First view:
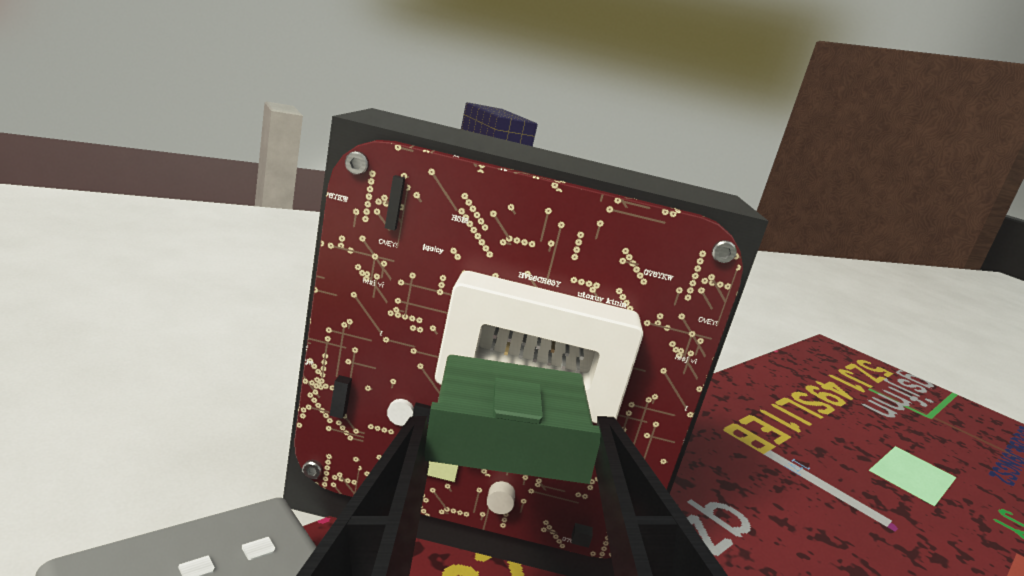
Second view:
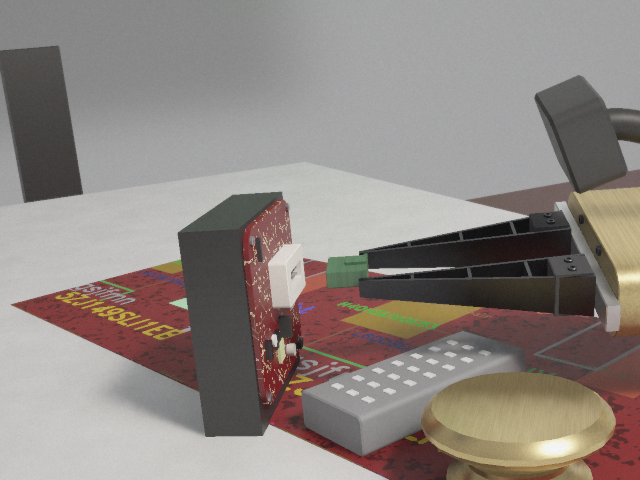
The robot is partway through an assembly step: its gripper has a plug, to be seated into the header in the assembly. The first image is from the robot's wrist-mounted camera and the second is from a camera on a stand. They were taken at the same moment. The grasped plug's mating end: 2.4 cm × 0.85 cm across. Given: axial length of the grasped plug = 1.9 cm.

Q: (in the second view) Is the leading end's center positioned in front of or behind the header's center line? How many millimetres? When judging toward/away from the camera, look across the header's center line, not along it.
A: In front, 3.8 mm
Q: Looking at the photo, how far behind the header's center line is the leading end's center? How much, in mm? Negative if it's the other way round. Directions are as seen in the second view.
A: -3.8
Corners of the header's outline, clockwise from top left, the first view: (481, 322), (600, 352), (589, 390), (472, 362)
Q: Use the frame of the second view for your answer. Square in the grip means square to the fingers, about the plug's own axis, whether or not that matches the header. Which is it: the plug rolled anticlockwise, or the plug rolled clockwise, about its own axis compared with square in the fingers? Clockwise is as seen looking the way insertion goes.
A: Clockwise
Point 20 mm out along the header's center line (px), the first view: (529, 405)
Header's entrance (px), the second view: (296, 274)
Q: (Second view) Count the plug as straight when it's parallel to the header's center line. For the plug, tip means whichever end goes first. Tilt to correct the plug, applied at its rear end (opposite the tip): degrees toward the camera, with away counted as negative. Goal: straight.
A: 6°
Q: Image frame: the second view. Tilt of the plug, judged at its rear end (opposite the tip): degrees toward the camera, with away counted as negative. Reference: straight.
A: -6°
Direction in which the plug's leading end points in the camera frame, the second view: [-0.99, 0.07, 0.08]
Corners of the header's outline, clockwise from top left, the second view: (300, 259), (301, 276), (292, 290), (290, 272)
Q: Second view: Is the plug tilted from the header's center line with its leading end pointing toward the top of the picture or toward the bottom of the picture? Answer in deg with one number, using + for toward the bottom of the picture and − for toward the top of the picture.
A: 1
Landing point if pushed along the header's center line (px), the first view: (519, 347)
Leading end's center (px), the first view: (512, 384)
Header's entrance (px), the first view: (536, 357)
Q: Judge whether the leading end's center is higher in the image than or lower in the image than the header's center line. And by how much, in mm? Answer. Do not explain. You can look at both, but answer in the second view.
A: Higher, 0.2 mm
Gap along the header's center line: 16.4 mm
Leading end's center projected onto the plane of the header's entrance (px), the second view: (294, 274)
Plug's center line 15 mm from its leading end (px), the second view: (358, 270)
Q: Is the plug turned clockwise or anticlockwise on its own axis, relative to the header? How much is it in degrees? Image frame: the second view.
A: Anticlockwise, 3°
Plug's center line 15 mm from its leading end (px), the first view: (512, 431)
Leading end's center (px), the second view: (327, 272)
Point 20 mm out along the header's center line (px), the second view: (336, 272)
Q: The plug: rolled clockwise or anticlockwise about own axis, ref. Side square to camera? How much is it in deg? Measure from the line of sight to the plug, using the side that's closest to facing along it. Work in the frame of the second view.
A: Anticlockwise, 18°
